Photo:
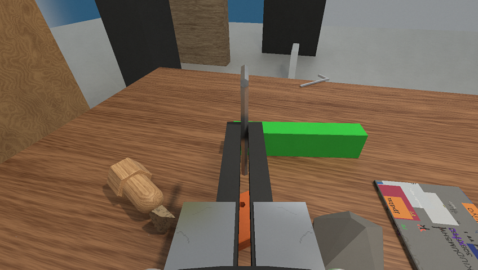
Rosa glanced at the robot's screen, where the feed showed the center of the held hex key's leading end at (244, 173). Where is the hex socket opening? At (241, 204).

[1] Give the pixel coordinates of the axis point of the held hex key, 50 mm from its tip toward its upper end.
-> (244, 105)
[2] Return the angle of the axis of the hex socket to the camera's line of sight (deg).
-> 34 degrees
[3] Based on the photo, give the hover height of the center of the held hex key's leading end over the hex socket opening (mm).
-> 34.1 mm
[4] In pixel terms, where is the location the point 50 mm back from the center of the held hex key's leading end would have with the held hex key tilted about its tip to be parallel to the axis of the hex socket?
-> (244, 107)
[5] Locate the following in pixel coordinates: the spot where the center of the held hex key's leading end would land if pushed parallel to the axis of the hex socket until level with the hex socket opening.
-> (244, 204)
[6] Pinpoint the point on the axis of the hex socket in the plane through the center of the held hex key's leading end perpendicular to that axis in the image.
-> (241, 173)
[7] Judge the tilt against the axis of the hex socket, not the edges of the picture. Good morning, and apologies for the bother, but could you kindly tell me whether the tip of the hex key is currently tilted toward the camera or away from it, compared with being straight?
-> Toward
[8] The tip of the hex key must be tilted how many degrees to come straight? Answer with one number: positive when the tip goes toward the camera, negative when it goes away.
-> -3°
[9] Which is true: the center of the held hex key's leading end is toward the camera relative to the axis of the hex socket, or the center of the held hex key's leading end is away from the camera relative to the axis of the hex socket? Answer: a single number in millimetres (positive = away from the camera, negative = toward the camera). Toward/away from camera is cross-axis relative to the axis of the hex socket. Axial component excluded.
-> +0.2
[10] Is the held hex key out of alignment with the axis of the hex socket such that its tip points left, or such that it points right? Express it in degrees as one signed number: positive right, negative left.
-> 0
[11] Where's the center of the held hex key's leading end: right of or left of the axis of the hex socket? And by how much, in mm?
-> Right, 2.1 mm
